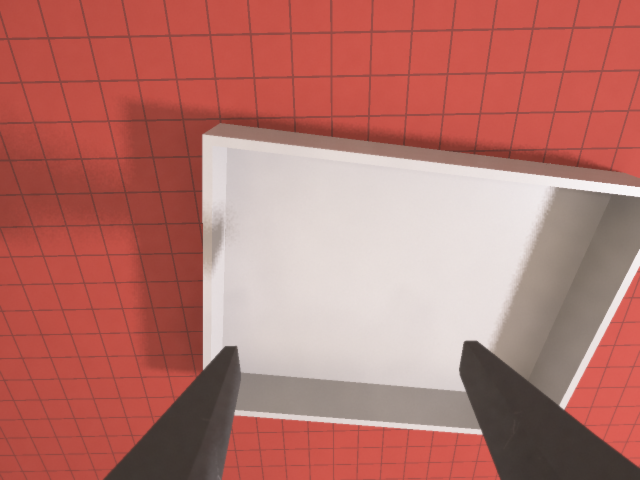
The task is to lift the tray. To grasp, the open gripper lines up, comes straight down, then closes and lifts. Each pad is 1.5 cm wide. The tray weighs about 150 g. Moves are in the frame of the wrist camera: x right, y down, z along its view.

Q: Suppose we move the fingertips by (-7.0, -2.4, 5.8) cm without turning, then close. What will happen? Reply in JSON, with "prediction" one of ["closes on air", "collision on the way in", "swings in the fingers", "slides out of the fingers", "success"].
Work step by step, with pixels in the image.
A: Open fingertips: (123, 277) and (279, 274)
Their height above the table: 1.8 cm
Way in: clear.
The fingers overlap it by 1.4 cm from their tips.
Width at the pads: 0.6 cm
Once gripped, the pads press on it head-on.
Weight: about 150 g
Center of mass: (400, 292), 9.8 cm horizontally from the middle of where it's gripped
The pads can hold that.
Answer: {"prediction": "success"}
